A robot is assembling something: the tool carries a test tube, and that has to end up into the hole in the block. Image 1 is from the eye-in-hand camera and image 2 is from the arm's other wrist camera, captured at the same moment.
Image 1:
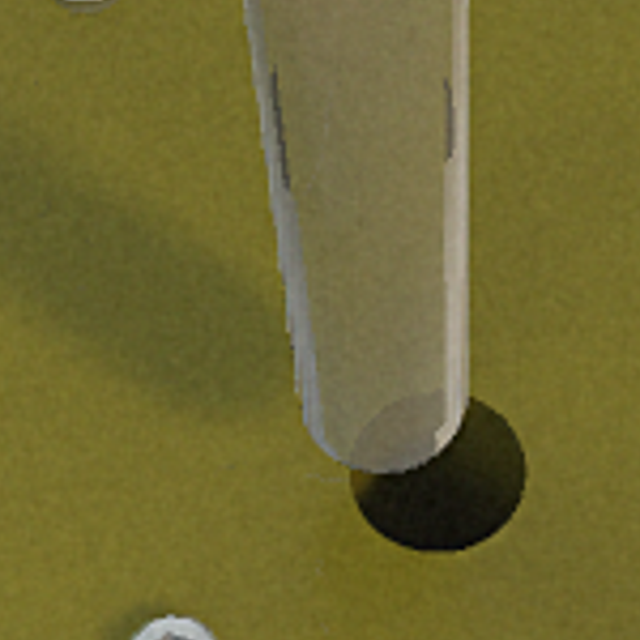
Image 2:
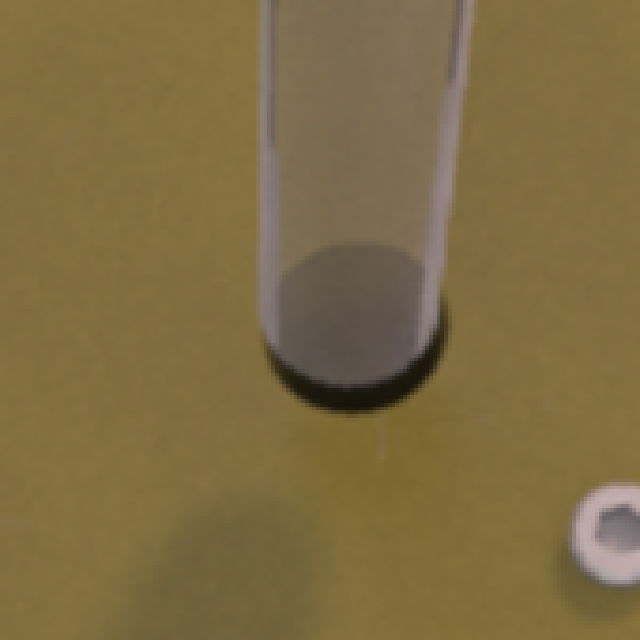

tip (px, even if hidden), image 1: [383, 398]

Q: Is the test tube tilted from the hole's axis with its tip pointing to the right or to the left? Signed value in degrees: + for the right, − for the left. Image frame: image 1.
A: 1
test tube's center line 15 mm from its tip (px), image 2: [355, 182]
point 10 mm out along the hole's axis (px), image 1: [438, 396]

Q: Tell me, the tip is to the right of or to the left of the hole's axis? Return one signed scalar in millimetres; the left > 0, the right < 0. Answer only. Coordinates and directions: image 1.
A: 3.2
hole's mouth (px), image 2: [355, 327]
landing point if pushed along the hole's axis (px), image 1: [385, 468]
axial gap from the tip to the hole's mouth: 9.4 mm
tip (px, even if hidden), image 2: [347, 309]
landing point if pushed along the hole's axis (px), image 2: [361, 378]

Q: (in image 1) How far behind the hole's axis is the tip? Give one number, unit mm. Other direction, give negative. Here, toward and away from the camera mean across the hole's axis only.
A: 0.2
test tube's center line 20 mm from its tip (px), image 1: [374, 262]

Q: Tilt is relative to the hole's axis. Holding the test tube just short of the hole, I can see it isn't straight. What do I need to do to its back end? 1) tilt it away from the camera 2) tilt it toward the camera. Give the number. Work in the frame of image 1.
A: 1
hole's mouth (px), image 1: [437, 470]

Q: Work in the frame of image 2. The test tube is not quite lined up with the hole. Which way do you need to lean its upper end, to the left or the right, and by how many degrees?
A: To the left, 6°

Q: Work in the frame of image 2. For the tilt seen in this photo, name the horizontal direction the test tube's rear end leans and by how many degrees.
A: Right, 6°

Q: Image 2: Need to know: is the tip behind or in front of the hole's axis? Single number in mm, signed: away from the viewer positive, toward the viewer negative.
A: -3.2

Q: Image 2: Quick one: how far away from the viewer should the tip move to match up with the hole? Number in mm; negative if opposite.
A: 3.2
